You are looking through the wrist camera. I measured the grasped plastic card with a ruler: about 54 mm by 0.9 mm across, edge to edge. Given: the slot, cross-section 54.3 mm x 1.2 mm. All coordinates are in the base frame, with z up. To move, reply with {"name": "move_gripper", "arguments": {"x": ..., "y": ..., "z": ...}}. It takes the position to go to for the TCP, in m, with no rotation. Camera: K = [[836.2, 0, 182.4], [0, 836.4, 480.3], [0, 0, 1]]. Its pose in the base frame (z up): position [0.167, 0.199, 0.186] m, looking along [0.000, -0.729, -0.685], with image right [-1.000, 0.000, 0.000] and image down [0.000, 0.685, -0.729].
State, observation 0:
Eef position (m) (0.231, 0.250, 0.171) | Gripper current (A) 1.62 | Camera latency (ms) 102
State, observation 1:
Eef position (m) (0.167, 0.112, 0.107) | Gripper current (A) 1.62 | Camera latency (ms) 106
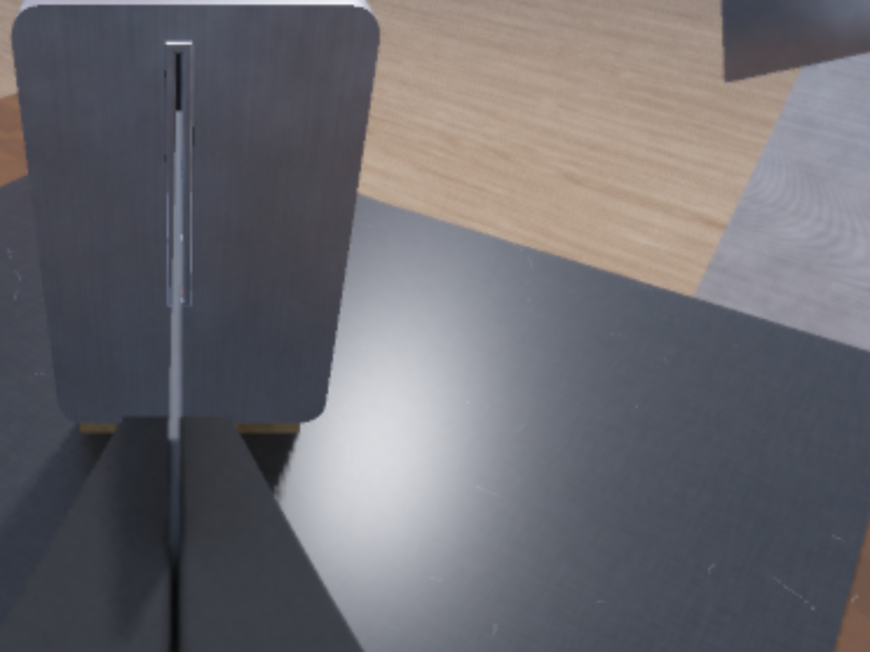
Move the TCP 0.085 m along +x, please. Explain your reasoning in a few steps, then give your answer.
Now at (0.167, 0.112, 0.107)
Move by (0.085, 0.000, 0.000)
x: 0.167 + 0.085 = 0.252
y: 0.112 + 0.000 = 0.112
z: 0.107 + 0.000 = 0.107
Answer: {"name": "move_gripper", "arguments": {"x": 0.252, "y": 0.112, "z": 0.107}}
